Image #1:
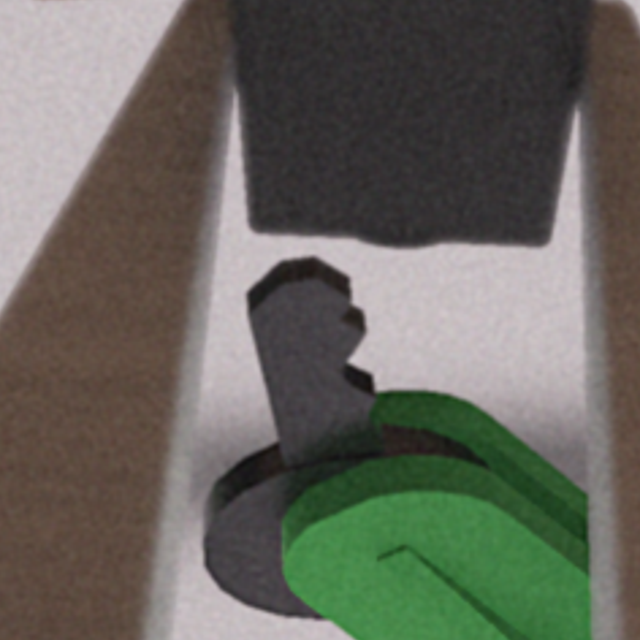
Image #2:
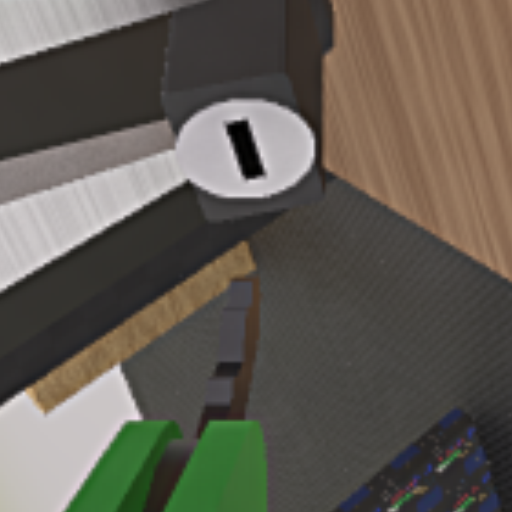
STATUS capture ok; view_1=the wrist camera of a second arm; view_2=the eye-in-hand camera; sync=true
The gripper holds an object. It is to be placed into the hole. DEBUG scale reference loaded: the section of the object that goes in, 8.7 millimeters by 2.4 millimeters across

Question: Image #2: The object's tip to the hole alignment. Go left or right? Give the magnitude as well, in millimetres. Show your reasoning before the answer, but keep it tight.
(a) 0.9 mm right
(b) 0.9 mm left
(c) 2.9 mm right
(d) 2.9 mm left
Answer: Tip at [248, 285], hole at [245, 149]
Gap along the axis ≈ 11.9 mm
Pushed straight in, it lands at [252, 197]
Its miss has a component of 8.5 px right
Scale that way ≈ 9.31 px/mm
Offset = 8.5 / 9.31 = 0.9 mm
So: b

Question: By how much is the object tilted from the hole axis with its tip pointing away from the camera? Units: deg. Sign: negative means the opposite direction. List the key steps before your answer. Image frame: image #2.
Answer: Tip at [248, 285]
10 mm back along its center line: [233, 363]
If it were straight, that would be at [245, 370]
The difference has a component of 6.0 px toward the camera
At about 6.6 px/mm, that's 6.0 / 6.6 = 0.9 mm
Its rear end leans asin(0.9 / 10) = 5° that way, so its tip points away from the camera
So: 5

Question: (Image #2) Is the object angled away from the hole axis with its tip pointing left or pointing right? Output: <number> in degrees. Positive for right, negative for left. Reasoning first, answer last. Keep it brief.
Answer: Tip at [248, 285]
10 mm back along its center line: [233, 363]
If it were straight, that would be at [245, 370]
The difference has a component of 12.0 px left
At about 10.48 px/mm, that's 12.0 / 10.48 = 1.1 mm
Its rear end leans asin(1.1 / 10) = 6° that way, so its tip points right
So: 6

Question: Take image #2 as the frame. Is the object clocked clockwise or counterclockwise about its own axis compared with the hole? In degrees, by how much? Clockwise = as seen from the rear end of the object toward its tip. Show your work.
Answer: Across its tip, its midline runs from [237, 285] to [260, 285]
Matched to the hole, that would run from [237, 287] to [259, 284]
So it's rolled about 9° clockwise
So: 9 deg clockwise

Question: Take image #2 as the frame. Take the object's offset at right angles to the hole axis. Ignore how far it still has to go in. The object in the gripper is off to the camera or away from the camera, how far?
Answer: Away from the camera, 7.3 mm.
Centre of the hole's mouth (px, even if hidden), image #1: [402, 160]
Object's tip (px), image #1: [298, 269]
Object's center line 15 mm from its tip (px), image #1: [323, 389]
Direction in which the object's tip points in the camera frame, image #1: [-0.09, -0.73, -0.68]
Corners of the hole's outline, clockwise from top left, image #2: [223, 122], [247, 118], [267, 176], [243, 180]
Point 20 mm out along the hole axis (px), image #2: [238, 304]
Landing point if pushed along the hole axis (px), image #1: [294, 167]
